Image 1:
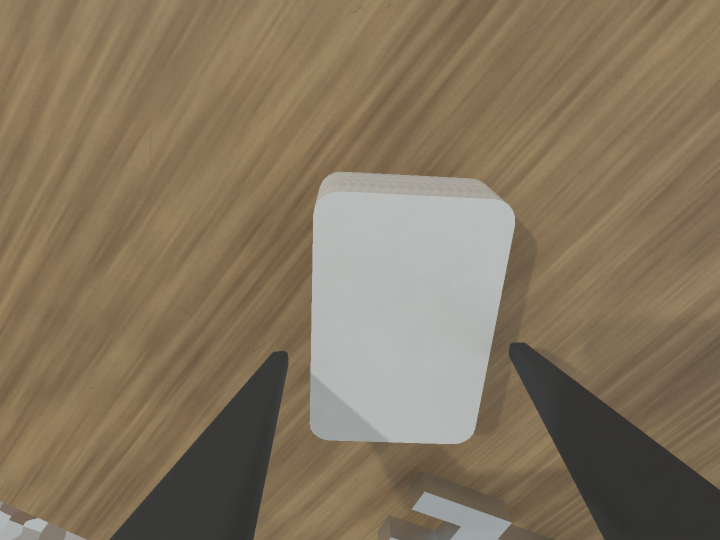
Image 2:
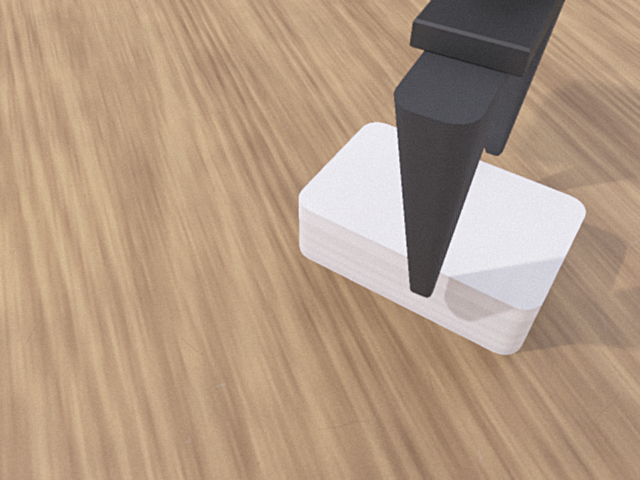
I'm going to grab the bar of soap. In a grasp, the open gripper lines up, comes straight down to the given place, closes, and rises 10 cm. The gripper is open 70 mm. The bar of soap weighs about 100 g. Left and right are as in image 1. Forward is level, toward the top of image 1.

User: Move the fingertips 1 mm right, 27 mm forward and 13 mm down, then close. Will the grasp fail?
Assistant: No

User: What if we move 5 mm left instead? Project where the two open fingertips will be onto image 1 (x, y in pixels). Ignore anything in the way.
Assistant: [272, 358] and [493, 350]

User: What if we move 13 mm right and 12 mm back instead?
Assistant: [330, 389] and [543, 381]

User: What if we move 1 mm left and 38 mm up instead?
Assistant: [265, 447] and [554, 436]

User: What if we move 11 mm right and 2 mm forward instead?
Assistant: [322, 351] and [544, 343]

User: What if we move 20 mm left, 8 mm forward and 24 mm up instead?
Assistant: [198, 384] and [466, 374]

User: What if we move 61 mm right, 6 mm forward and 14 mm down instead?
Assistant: [470, 316] and [675, 309]
